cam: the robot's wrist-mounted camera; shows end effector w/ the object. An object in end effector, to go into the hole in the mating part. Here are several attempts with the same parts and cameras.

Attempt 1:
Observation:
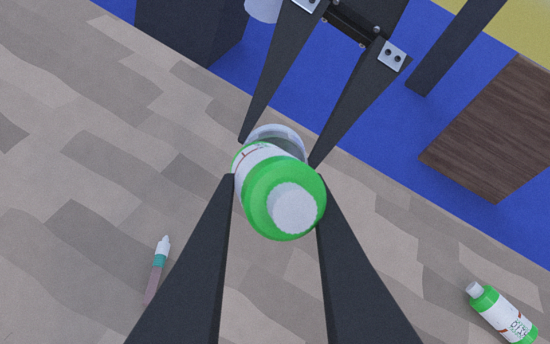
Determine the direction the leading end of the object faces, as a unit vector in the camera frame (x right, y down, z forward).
[-0.20, -0.19, 0.96]

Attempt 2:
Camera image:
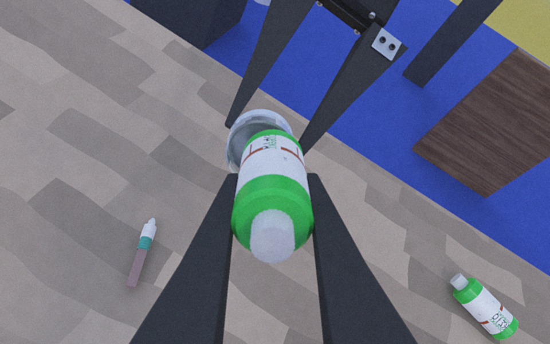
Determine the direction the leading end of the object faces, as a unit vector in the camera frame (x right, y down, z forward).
[0.00, -0.45, 0.89]

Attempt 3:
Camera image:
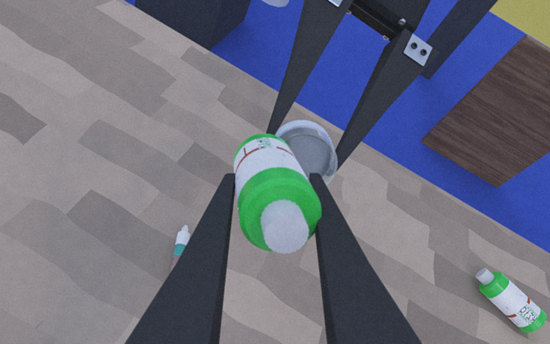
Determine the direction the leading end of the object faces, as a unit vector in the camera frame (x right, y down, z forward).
[-0.14, -0.36, 0.92]

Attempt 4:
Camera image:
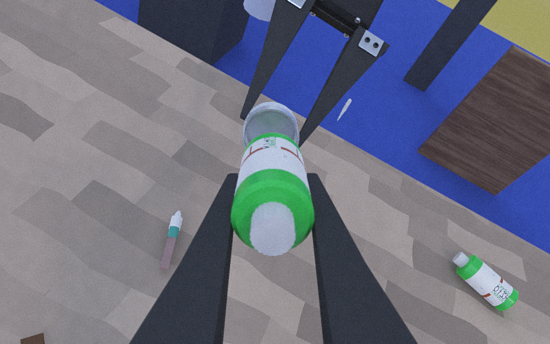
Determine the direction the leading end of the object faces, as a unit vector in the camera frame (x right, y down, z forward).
[-0.01, -0.38, 0.93]
